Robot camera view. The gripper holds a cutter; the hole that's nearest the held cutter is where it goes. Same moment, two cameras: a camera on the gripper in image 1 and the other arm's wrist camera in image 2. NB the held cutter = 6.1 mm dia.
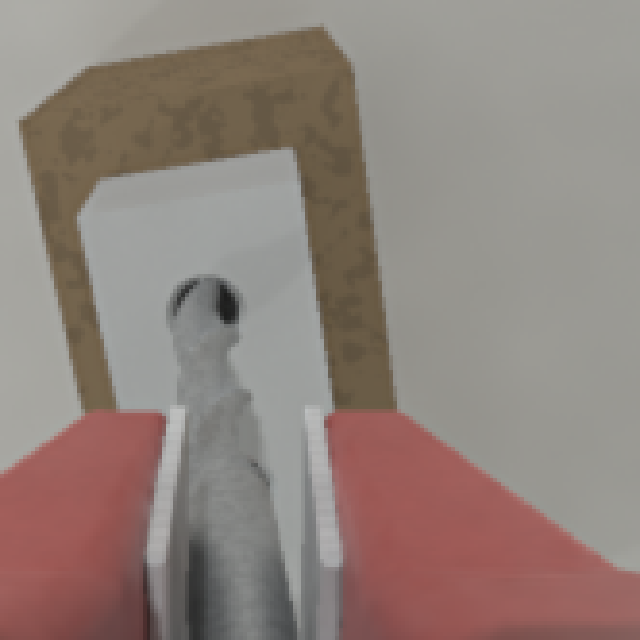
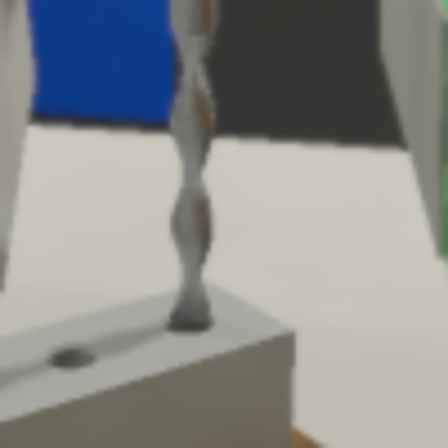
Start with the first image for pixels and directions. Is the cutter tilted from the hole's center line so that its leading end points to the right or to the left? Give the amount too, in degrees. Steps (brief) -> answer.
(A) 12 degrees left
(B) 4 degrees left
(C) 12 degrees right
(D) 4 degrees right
Leading end at (203, 307)
50 mm back along its center line: (232, 551)
If it were straight, that would be at (175, 513)
The difference has a component of 56.9 px to the right
At about 16.14 px/mm, that's 56.9 / 16.14 = 3.5 mm
Its tail end leans asin(3.5 / 50) = 4° that way, so its leading end points to the left
=> B
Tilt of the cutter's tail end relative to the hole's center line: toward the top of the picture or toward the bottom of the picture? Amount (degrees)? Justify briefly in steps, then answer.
Leading end at (203, 307)
50 mm back along its center line: (232, 551)
If it were straight, that would be at (175, 513)
The difference has a component of 38.8 px toward the bottom of the picture
At about 14.75 px/mm, that's 38.8 / 14.75 = 2.6 mm
Its tail end leans asin(2.6 / 50) = 3° that way, so its leading end points toward the top of the picture
=> 3 degrees down
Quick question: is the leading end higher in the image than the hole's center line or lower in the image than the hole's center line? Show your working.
Leading end at (203, 307), hole at (206, 314)
Gap along the axis ≈ 0.3 mm
Pushed straight in, it lands at (203, 306)
Its miss has a component of 8.3 px toward the top of the picture
Scale that way ≈ 10.17 px/mm
Offset = 8.3 / 10.17 = 0.8 mm
=> higher
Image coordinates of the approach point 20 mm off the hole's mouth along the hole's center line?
(198, 377)
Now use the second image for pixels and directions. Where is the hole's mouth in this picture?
(186, 322)
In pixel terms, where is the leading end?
(190, 318)
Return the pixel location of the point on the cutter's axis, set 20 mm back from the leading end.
(191, 187)
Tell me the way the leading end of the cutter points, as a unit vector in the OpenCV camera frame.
[-0.03, 0.96, 0.27]
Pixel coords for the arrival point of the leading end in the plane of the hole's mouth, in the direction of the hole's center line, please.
(190, 320)
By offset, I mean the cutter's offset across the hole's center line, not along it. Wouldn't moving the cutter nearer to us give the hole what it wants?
Yes
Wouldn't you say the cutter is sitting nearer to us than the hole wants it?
No
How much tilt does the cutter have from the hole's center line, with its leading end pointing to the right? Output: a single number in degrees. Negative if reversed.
1
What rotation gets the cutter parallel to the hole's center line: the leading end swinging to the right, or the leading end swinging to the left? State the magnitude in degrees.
1 degree left
